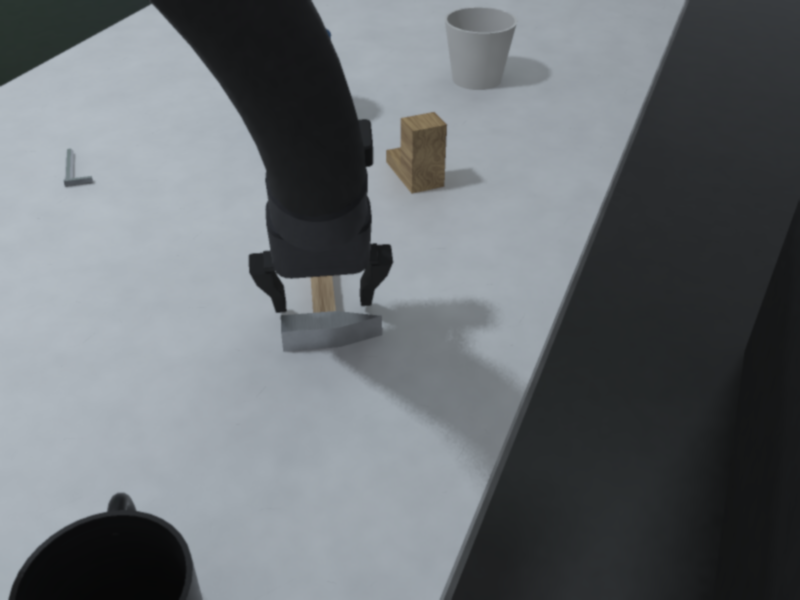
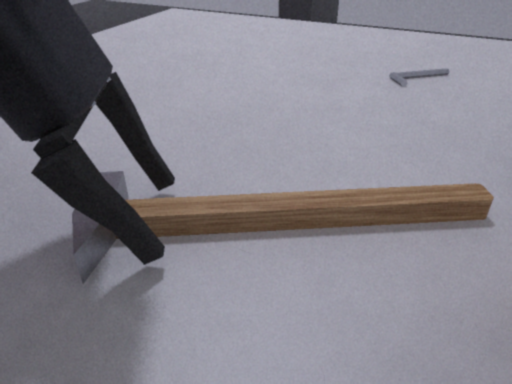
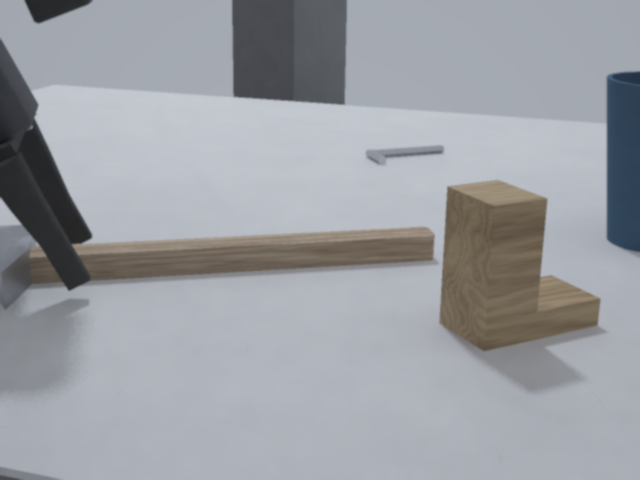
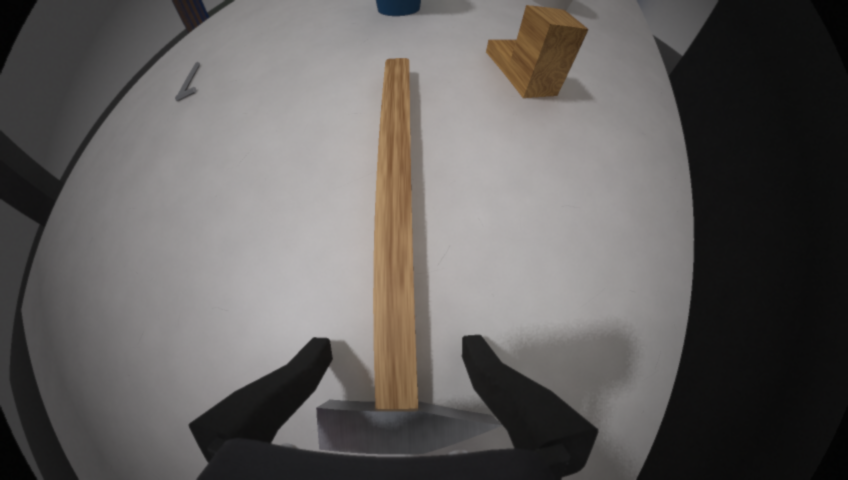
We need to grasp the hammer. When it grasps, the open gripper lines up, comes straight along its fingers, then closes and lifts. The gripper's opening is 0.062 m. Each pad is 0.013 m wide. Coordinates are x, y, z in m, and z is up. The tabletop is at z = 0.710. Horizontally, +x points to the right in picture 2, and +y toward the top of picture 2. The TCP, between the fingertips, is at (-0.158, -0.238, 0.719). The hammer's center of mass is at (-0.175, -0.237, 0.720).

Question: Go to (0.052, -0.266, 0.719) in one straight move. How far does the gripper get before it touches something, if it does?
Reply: About 0.103 m
